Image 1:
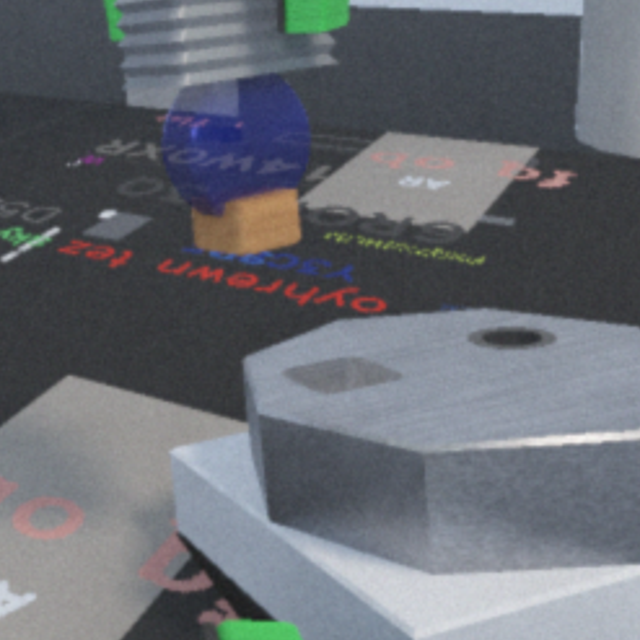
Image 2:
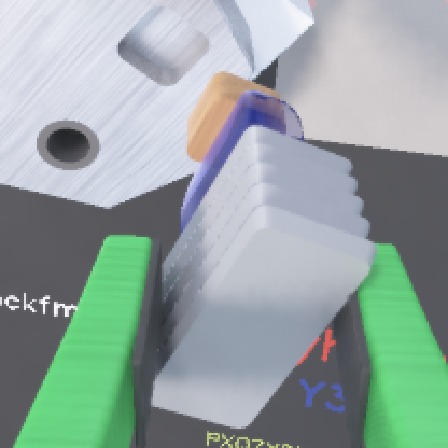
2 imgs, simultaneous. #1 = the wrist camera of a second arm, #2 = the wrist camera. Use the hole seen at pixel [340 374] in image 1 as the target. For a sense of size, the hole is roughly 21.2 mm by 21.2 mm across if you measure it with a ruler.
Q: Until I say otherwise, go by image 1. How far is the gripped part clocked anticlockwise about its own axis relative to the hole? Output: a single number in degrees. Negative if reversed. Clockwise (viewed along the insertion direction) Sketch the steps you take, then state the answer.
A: Across its tip, its midline runs from (218, 251) to (275, 237)
Matched to the hole, that would run from (212, 250) to (282, 238)
So it's rolled about 15° anticlockwise
Answer: 15
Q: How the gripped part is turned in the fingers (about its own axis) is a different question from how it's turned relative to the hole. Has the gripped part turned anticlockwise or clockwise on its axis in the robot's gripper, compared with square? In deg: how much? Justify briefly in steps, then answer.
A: Across its tip, its midline runs from (218, 251) to (275, 237)
Square in the fingers, that would run from (232, 252) to (261, 236)
So it's rolled about 26° clockwise
Answer: clockwise, 26 deg
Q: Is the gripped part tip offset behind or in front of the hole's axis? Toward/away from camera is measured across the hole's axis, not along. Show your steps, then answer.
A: Image 1: tip at (247, 244), hole at (340, 374)
Image 2: tip at (234, 108), hole at (163, 47)
Let g be the gap along the axis, d the offset away from image 1's camera, and s the offset to the right in image 1
s ≈ -17.5 mm
In image 1 it looks 29.5 mm out along the axis: 0.95 g + 0.3 d + 0.01 s = 29.5
In image 2 it looks 13.3 mm out along the axis: 0.53 g + 0.76 d + 0.38 s = 13.3
Solving: g = 29.4 mm, d = 5.7 mm
Answer: behind
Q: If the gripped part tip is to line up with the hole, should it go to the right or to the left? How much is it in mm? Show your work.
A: Tip at (247, 244), hole at (340, 374)
Gap along the axis ≈ 29.3 mm
Pushed straight in, it lands at (259, 369)
Its miss has a component of 79.9 px to the left
Scale that way ≈ 4.57 px/mm
Offset = 79.9 / 4.57 = 17.5 mm
Answer: right, 17.5 mm
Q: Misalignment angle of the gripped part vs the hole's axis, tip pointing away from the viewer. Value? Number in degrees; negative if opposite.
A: 0
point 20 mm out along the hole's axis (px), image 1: (332, 285)
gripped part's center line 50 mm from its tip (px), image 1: (226, 25)
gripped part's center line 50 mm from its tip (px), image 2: (247, 285)
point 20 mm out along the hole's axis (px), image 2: (159, 89)
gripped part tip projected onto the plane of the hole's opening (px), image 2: (229, 45)
